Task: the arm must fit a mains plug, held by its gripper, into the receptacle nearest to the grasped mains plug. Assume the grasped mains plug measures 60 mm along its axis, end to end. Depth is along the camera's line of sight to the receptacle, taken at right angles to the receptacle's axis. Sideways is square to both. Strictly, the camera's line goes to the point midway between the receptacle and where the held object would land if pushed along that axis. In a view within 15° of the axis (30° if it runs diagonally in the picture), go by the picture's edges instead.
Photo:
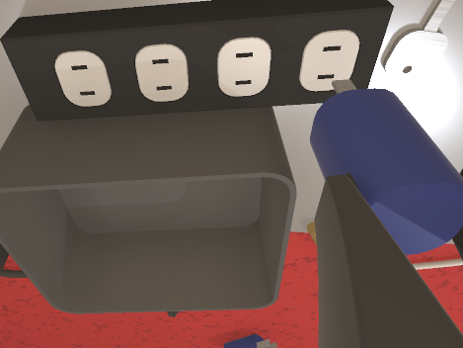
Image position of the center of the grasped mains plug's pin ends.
[336, 96]

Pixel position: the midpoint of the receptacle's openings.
[328, 63]

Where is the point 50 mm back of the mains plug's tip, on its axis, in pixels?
[393, 196]

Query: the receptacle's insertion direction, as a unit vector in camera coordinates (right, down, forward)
[0.02, -0.69, 0.72]

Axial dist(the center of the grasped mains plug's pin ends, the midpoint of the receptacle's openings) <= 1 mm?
no

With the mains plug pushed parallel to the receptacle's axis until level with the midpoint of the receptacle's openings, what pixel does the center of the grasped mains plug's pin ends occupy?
[321, 68]

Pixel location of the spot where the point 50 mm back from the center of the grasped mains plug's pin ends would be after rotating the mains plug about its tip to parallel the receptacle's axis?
[392, 200]

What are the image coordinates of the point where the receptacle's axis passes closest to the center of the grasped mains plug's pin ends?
[344, 91]

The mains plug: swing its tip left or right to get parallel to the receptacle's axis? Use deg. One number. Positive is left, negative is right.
-1

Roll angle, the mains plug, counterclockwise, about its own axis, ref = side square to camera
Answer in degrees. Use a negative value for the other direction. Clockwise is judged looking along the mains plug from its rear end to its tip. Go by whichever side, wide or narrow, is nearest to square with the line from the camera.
-33

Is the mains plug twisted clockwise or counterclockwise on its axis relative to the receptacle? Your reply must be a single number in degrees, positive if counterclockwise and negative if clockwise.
0

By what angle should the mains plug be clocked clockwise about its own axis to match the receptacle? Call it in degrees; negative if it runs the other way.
0

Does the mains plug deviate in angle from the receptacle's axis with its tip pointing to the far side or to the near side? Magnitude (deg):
far side, 1°

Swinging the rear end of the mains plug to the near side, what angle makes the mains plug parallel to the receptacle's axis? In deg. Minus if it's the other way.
-1

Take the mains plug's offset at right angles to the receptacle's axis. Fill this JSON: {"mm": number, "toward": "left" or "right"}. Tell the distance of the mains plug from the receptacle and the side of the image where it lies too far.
{"mm": 3.2, "toward": "left"}

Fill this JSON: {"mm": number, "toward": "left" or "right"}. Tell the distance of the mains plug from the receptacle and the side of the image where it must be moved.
{"mm": 3.2, "toward": "right"}

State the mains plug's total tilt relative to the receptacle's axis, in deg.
2°
